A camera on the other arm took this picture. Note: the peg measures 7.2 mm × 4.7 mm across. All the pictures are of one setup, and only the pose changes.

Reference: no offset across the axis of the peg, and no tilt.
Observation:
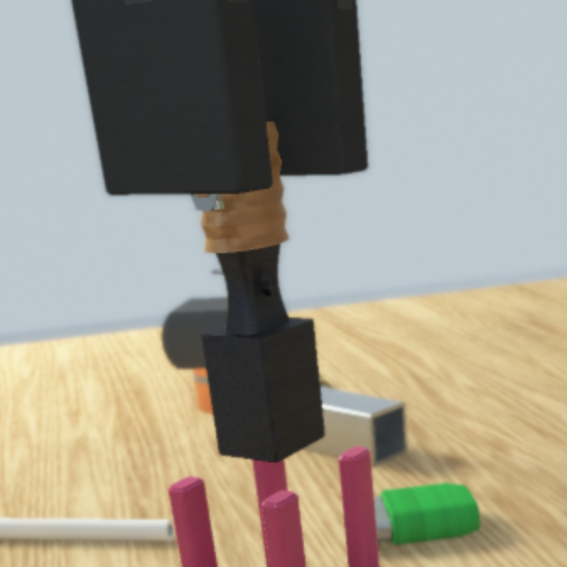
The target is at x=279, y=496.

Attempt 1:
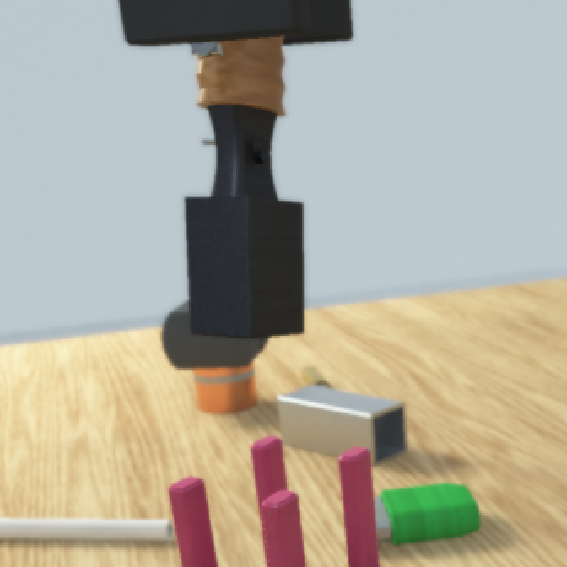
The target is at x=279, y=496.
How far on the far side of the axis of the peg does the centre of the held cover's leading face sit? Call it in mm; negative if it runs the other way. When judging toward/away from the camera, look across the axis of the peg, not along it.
-1
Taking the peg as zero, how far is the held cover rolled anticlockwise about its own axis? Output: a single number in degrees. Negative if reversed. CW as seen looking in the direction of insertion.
1

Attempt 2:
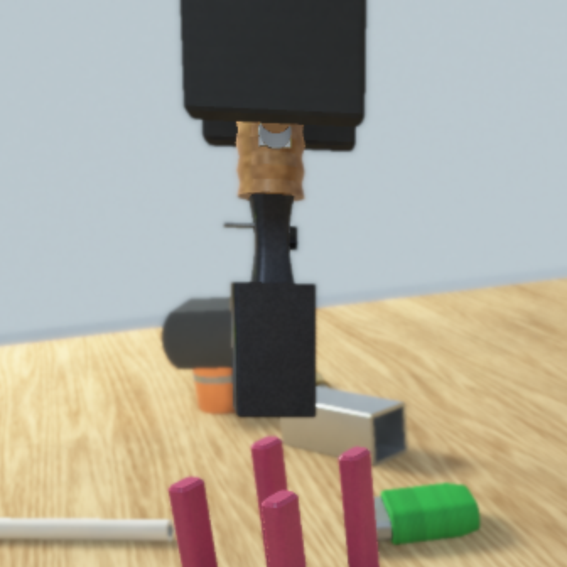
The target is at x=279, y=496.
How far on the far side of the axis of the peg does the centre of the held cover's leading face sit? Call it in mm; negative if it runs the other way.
-5
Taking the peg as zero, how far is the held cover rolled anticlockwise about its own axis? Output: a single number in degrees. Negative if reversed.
41

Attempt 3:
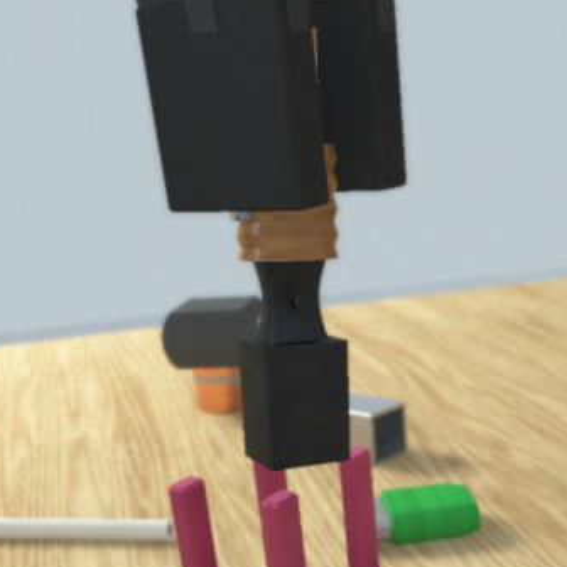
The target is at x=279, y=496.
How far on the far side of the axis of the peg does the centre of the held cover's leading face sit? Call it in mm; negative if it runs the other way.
1
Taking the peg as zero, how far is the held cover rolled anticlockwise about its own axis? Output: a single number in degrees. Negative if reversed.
-31

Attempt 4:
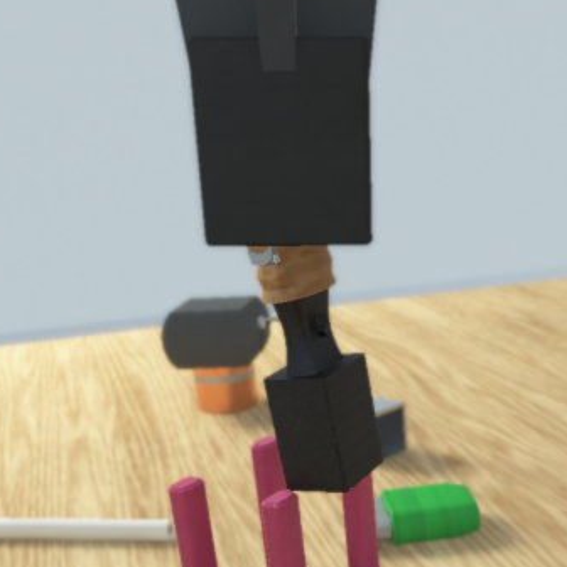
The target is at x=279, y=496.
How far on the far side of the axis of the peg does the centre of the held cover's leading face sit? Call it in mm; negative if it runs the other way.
5
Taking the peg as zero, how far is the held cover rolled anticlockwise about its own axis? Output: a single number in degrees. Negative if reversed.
3

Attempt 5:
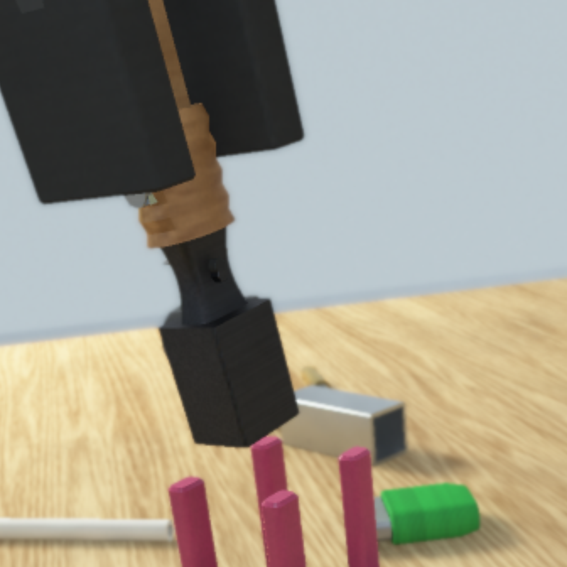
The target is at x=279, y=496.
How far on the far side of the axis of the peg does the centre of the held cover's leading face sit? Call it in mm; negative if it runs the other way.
3
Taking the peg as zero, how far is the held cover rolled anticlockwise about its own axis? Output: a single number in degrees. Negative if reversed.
-4
